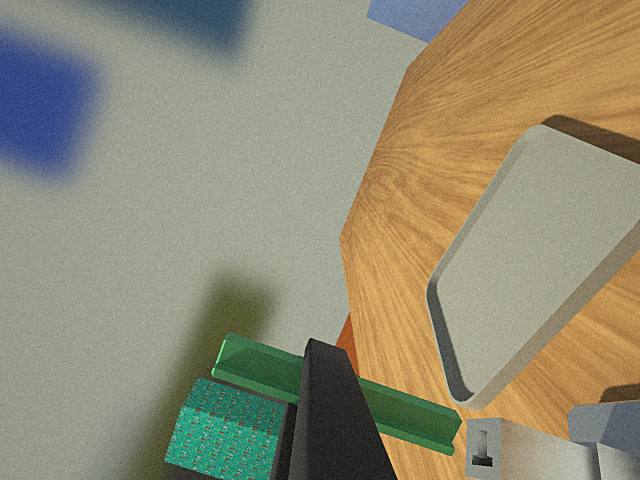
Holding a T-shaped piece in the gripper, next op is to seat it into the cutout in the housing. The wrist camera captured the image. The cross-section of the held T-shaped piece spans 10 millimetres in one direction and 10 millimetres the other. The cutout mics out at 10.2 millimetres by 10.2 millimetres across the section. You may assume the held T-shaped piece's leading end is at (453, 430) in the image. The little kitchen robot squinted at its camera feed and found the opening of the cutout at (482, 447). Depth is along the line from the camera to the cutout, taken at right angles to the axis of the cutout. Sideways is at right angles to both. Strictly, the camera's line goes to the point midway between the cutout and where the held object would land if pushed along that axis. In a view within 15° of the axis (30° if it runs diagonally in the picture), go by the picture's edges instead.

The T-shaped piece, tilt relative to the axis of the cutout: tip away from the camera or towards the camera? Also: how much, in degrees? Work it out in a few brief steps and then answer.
If it were straight, the T-shaped piece would be seen about 59° from end-on
It's seen about 59° from end-on
Its rear end leans 59 - 59 = 0°
Final answer: 0°

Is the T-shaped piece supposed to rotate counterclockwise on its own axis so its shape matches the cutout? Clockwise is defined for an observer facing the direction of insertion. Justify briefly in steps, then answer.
Across its tip, its midline runs from (447, 442) to (459, 417)
Matched to the cutout, that would run from (452, 446) to (454, 414)
So it's rolled about 41° clockwise
Final answer: yes

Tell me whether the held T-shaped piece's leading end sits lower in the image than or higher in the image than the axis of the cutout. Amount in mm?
higher, 2.1 mm

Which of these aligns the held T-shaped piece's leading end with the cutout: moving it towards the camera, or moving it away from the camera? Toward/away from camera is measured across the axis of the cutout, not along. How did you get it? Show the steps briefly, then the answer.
Tip at (453, 430), cutout at (482, 447)
Gap along the axis ≈ 16.3 mm
Pushed straight in, it lands at (503, 446)
Its miss has a component of 21.2 px towards the camera
Scale that way ≈ 2.17 px/mm
Offset = 21.2 / 2.17 = 9.8 mm
Final answer: away

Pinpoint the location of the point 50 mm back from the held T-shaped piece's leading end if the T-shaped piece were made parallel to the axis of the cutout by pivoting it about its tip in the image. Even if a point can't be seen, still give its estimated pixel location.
(296, 376)

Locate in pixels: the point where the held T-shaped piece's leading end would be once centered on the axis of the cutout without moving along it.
(436, 432)

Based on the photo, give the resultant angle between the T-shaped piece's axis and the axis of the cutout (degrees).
0°

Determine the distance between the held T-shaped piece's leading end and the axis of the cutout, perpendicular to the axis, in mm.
10.0 mm
